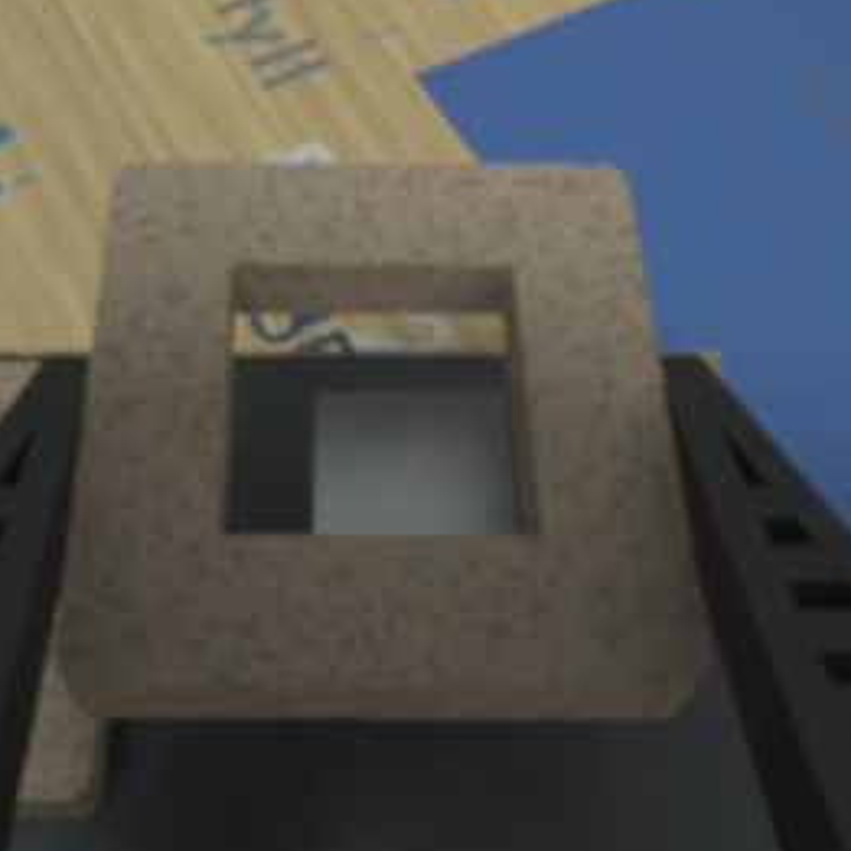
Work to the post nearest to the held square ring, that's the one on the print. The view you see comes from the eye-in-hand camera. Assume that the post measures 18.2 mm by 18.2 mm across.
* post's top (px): (413, 482)
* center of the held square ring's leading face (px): (371, 436)
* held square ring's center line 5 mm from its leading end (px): (374, 408)
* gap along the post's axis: 10.2 mm
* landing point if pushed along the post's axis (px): (368, 486)

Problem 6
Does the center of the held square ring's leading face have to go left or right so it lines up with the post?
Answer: right

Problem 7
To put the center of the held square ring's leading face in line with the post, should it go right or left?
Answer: right

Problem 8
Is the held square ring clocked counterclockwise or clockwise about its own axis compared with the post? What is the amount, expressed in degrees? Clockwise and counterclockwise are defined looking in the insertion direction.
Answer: 0.0°

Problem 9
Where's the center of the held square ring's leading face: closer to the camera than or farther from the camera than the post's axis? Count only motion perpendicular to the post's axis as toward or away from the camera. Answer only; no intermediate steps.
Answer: closer
